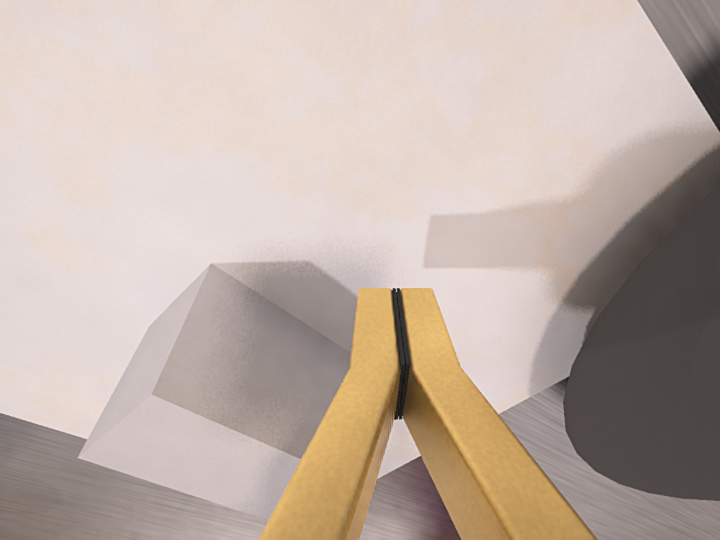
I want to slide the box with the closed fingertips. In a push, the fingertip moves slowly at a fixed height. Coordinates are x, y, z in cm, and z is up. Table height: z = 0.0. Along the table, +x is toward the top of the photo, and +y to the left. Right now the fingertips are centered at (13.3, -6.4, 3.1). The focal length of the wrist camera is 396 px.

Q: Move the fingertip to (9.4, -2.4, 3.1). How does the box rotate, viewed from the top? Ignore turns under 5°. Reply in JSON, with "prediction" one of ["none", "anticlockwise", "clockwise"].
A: {"prediction": "none"}
